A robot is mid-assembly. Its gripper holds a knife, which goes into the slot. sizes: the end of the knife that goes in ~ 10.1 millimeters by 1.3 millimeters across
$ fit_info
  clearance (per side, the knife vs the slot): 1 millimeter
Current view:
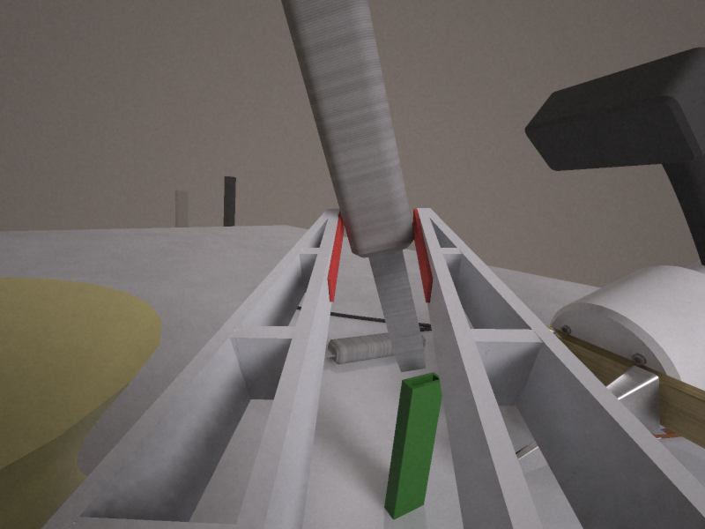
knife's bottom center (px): [413, 369]
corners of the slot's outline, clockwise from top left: [406, 381], [433, 374], [440, 379], [413, 386]
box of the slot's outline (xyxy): [406, 374, 440, 386]
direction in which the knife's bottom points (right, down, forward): [0.25, 0.89, 0.38]
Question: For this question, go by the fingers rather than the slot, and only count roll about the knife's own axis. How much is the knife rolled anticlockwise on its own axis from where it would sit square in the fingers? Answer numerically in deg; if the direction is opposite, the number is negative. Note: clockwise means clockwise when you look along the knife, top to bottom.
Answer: 0
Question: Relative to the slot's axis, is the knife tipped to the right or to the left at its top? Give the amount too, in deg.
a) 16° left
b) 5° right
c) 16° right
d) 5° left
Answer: a
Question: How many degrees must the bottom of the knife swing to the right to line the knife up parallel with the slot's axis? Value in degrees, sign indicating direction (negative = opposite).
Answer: -16
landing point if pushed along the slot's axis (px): [412, 377]
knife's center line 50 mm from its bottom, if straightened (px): [434, 223]
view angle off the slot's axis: 62°
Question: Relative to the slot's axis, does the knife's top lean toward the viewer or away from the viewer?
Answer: toward
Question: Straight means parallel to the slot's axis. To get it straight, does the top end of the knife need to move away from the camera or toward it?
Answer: Away
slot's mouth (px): [423, 380]
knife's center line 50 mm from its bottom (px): [380, 234]
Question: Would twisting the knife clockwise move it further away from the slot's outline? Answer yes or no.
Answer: Yes
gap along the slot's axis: 2.8 mm
